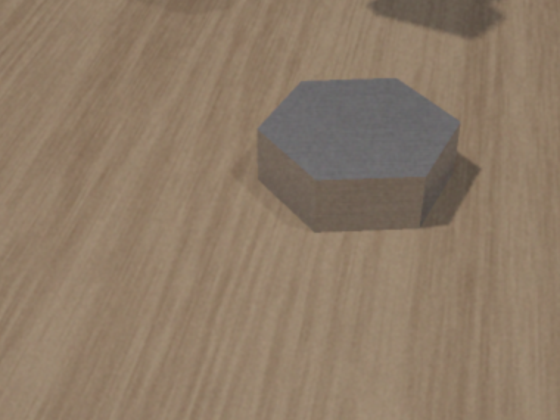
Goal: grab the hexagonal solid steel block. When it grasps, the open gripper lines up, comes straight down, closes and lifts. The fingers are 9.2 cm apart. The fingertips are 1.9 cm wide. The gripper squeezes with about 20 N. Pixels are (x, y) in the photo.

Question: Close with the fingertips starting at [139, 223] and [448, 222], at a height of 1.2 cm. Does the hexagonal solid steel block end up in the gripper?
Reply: No.
